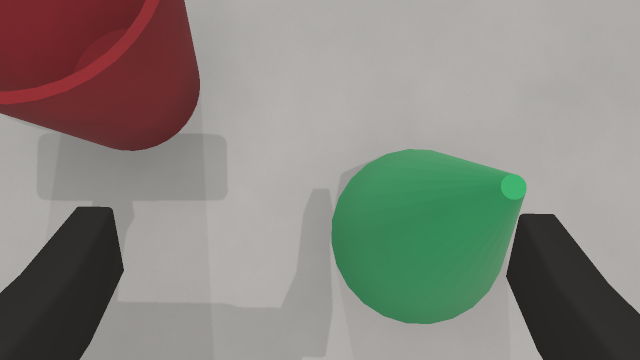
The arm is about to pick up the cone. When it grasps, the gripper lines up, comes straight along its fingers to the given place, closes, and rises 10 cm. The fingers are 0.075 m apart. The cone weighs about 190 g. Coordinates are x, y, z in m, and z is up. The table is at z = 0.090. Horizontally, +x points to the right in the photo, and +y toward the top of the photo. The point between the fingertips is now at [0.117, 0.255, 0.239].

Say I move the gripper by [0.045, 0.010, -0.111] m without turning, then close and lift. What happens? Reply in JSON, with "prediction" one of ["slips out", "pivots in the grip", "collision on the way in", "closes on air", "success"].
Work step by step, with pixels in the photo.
Open fingertips: [334, 235] and [532, 238]
Their height above the table: 0.038 m
Way in: clear.
The fingers overlap it by 0.033 m from their tips.
Width at the pads: 0.054 m
Once gripped, the pads press on it about 20° from head-on.
Weight: about 190 g
Center of mass: [434, 226]
The pads can hold that.
Answer: {"prediction": "success"}
